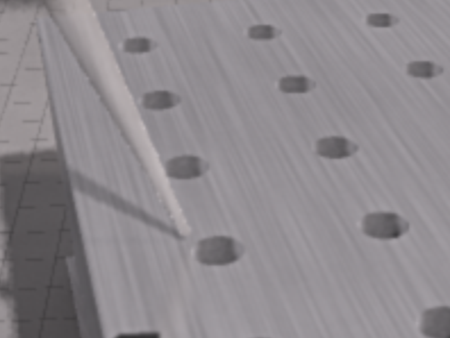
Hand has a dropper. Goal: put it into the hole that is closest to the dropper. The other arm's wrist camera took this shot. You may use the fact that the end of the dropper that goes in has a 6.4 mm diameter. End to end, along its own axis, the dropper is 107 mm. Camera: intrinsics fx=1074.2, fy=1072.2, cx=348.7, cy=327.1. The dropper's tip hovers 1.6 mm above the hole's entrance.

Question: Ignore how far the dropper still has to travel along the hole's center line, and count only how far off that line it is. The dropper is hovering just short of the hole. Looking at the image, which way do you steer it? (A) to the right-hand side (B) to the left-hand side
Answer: A
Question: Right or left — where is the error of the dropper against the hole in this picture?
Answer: Left
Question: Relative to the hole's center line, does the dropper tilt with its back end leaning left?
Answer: yes
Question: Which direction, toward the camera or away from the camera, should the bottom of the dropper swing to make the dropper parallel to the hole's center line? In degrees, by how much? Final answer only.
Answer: toward, 8°
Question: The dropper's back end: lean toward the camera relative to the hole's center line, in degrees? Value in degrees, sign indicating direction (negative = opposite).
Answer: 8
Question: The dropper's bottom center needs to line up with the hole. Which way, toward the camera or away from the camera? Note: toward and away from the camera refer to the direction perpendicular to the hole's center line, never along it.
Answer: toward
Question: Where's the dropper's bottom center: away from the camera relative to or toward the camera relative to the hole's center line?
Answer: away
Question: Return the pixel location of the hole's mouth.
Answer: (217, 250)
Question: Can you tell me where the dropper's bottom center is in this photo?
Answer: (186, 232)
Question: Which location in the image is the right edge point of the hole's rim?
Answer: (244, 248)
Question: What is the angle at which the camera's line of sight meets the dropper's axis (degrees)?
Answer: 52°
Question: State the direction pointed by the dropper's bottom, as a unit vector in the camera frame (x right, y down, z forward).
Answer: [0.26, 0.64, 0.72]
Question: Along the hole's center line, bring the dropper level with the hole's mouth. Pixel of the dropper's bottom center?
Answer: (186, 243)
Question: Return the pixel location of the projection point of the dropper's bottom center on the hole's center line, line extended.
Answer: (217, 240)
